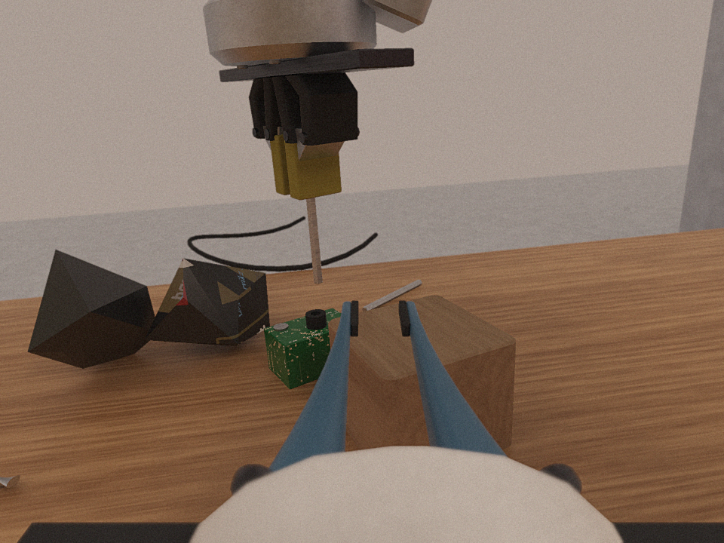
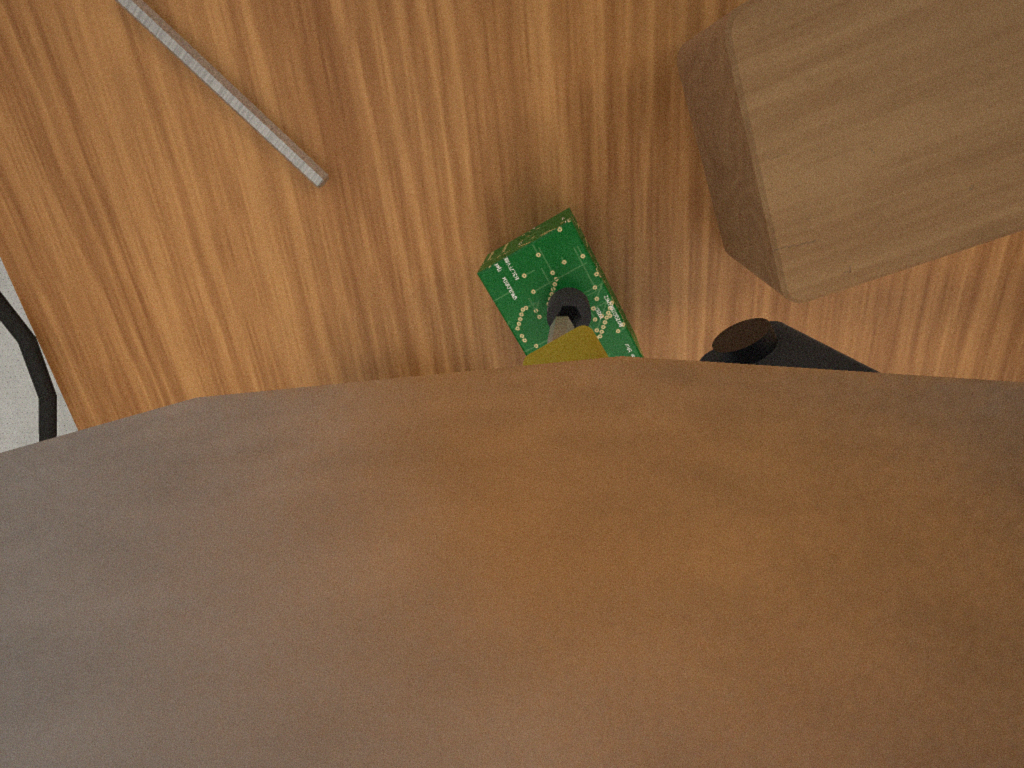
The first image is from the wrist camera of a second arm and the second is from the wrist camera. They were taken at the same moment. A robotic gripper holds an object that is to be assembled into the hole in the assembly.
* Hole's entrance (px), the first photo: (315, 313)
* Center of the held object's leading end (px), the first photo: (318, 282)
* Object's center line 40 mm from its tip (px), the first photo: (311, 204)
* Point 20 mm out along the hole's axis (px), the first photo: (311, 276)
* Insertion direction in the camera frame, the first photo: [0.06, 0.95, 0.32]
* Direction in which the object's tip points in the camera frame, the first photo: [0.06, 0.96, 0.28]
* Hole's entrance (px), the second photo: (568, 316)
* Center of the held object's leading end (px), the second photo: (562, 326)
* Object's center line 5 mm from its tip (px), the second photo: (561, 333)
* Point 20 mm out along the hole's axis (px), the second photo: (570, 345)
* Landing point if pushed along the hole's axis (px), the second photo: (561, 304)
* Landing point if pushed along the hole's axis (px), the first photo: (321, 311)
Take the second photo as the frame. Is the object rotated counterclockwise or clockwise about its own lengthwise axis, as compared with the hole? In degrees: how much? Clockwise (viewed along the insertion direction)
Counterclockwise, 2°
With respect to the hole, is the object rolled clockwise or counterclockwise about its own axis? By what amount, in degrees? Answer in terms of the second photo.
Counterclockwise, 2°
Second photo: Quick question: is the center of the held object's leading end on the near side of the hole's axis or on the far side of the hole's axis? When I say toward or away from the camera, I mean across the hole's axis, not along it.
Near side
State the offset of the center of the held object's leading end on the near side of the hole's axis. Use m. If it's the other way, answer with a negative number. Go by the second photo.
0.003
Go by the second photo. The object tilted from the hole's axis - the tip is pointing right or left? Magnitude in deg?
Right, 3°
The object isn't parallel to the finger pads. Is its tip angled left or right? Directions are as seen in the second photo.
Right
